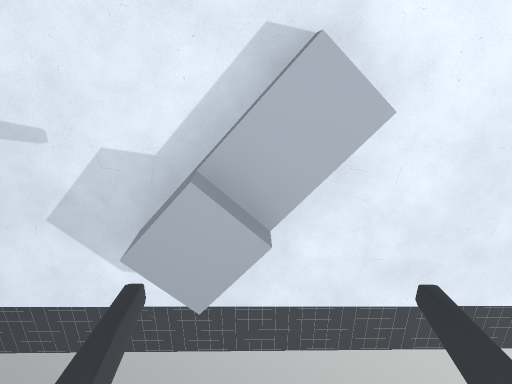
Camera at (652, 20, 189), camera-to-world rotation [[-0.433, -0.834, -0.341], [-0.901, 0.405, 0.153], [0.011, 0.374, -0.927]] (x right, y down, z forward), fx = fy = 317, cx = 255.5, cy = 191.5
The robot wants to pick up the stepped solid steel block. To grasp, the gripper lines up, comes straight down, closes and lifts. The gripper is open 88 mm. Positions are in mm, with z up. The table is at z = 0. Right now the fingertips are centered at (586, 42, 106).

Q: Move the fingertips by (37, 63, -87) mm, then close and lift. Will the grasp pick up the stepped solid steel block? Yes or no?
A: No
